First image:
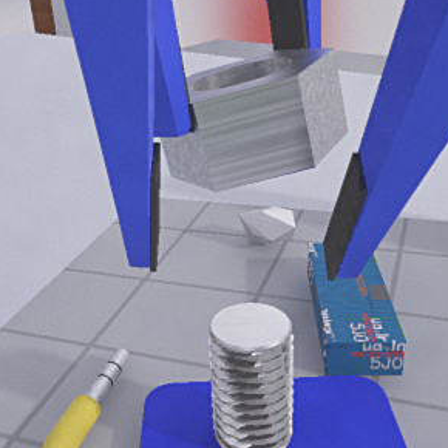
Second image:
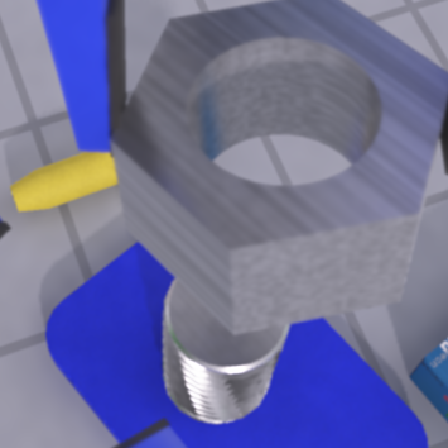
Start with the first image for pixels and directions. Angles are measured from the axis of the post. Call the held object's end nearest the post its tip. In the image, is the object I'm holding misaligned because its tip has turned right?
Yes
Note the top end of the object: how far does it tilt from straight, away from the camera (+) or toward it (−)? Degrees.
2°
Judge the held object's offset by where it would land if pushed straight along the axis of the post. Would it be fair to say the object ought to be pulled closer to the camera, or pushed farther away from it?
pulled
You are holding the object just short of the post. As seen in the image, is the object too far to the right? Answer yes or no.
Yes
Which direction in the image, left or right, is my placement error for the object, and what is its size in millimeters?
Right, 3 mm
